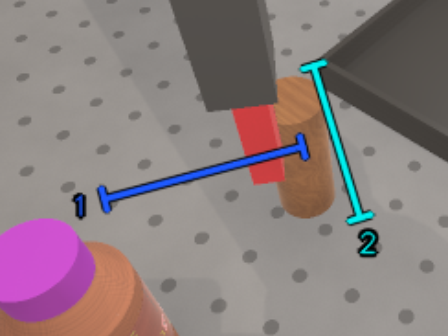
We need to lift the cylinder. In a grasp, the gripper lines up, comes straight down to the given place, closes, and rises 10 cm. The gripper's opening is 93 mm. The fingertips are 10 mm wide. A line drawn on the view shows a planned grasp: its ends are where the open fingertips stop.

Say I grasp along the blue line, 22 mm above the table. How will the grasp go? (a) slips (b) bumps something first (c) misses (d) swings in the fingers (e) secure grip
b
